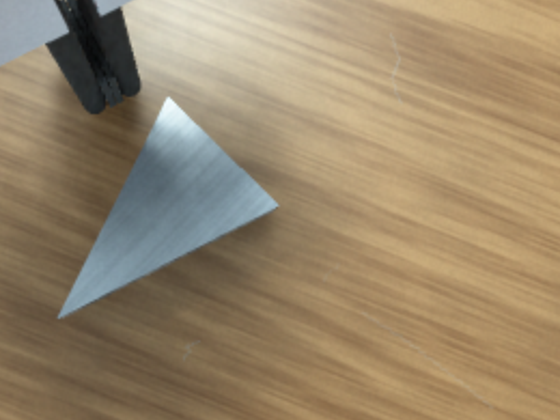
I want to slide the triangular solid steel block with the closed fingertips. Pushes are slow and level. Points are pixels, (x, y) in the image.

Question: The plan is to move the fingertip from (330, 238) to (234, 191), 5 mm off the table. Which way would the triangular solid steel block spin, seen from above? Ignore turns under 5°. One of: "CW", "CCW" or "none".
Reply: CCW
